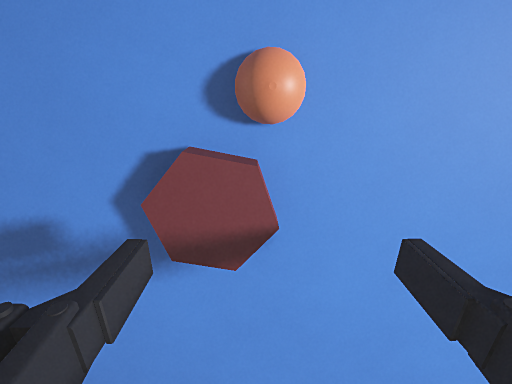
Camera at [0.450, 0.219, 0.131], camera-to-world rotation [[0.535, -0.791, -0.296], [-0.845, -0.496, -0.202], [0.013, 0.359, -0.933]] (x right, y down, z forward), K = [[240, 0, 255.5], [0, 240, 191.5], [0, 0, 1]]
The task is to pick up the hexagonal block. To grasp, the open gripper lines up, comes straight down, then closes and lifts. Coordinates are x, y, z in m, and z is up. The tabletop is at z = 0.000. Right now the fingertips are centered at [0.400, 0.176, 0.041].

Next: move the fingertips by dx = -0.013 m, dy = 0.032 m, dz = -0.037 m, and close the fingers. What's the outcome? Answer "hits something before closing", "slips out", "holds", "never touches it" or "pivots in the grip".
holds

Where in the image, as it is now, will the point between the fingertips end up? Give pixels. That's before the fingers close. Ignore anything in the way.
[210, 208]

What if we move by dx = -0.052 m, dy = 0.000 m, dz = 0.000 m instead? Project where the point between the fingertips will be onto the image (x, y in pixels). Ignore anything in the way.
[218, 328]

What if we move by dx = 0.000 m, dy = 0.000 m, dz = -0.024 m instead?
[271, 228]
